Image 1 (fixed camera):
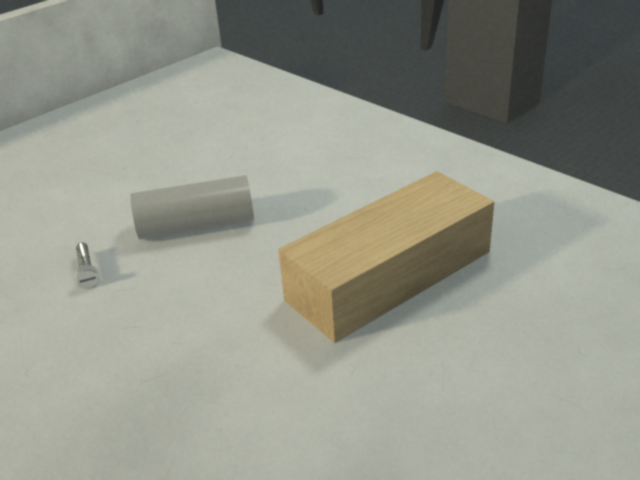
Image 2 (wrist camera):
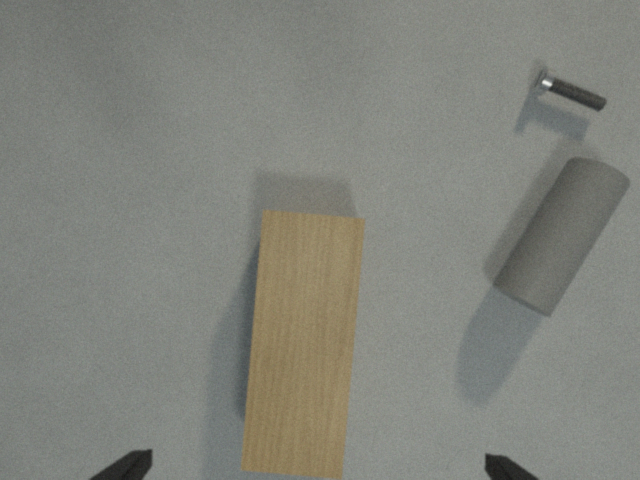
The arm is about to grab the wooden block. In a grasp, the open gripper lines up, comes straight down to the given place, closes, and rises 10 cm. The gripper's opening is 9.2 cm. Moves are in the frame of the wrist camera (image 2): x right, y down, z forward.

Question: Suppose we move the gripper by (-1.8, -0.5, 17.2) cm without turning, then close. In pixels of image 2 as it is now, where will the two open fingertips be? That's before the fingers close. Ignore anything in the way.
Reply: (224, 322) and (362, 324)

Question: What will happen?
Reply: It's held firmly, and lifts cleanly.
